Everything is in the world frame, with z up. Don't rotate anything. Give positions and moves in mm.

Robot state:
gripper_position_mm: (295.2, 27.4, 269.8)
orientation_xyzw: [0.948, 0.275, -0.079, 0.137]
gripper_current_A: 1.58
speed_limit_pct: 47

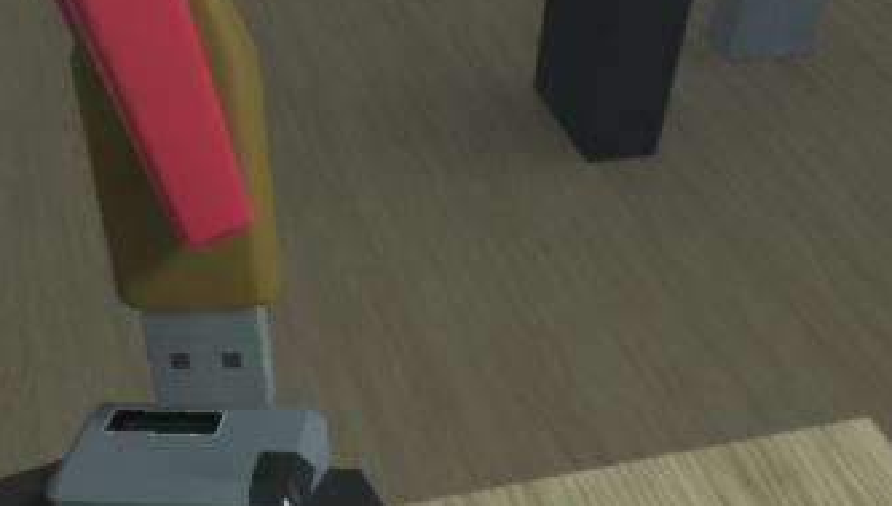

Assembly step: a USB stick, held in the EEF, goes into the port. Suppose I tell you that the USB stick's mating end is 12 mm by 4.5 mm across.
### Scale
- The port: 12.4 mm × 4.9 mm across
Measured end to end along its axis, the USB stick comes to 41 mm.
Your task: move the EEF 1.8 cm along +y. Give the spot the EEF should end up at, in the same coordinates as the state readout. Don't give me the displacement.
(295.2, 45.4, 269.8)
